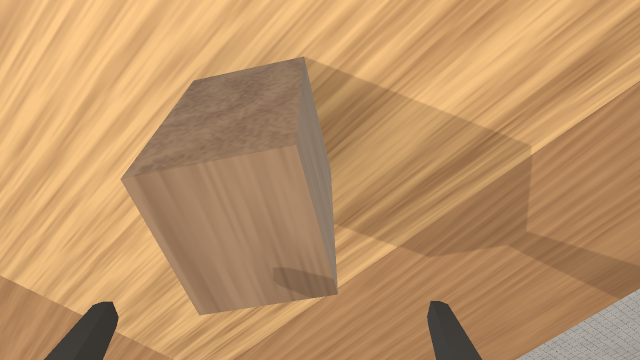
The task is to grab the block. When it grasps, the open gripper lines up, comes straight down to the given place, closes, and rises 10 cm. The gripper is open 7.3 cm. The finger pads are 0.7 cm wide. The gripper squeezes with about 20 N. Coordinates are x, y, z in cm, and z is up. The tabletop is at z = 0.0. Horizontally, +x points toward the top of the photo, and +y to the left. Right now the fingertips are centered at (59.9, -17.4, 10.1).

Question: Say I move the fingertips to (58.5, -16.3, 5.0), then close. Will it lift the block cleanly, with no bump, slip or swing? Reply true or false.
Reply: true

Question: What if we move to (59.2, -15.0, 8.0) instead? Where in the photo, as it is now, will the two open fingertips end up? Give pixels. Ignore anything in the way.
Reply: (67, 264) and (323, 264)

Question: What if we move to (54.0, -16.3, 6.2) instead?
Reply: (169, 328) and (355, 328)
